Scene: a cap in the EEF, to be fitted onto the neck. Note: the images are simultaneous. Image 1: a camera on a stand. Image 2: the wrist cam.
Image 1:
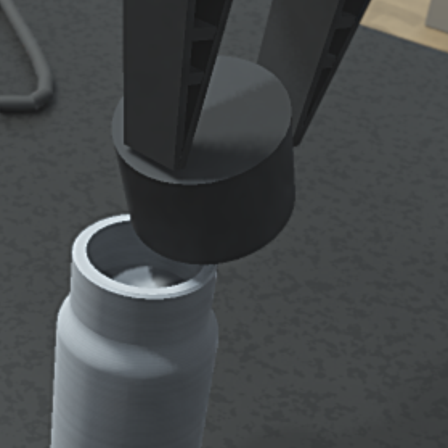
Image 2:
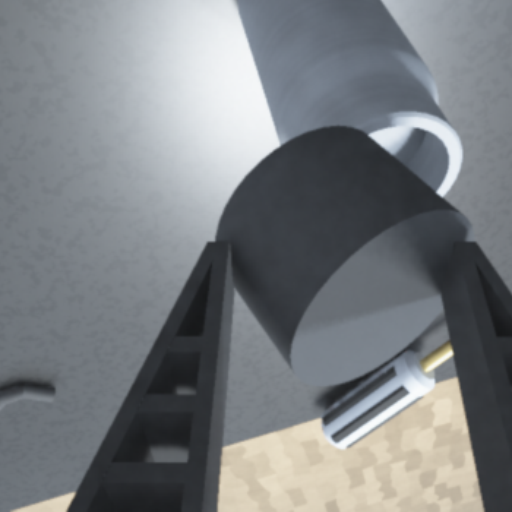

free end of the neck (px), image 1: (145, 252)
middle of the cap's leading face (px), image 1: (211, 201)
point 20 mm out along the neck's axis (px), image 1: (154, 166)
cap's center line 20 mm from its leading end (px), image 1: (202, 131)
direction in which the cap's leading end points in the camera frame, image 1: [0.18, 0.54, 0.82]
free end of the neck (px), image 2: (387, 178)
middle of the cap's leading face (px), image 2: (303, 210)
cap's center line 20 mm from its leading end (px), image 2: (373, 286)
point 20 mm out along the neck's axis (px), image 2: (426, 259)
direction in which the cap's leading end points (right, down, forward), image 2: [-0.53, -0.54, 0.65]
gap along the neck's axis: 6.0 mm
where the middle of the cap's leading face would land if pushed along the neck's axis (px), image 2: (295, 187)
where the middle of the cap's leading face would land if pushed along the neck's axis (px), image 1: (207, 225)
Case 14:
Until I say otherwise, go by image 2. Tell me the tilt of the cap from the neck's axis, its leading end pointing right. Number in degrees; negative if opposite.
-19
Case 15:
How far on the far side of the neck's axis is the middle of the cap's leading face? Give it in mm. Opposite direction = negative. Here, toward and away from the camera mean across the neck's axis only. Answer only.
-7.0
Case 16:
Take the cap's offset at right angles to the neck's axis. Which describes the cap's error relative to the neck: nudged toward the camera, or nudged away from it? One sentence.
It's nudged toward the camera.
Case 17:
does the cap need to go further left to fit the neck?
no
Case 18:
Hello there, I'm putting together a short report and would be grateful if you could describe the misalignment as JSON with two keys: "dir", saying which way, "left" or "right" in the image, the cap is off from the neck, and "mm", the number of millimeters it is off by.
{"dir": "left", "mm": 16.4}
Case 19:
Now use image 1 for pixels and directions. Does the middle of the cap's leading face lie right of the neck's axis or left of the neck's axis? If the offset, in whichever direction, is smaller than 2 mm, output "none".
right
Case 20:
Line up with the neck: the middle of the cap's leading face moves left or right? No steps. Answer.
left
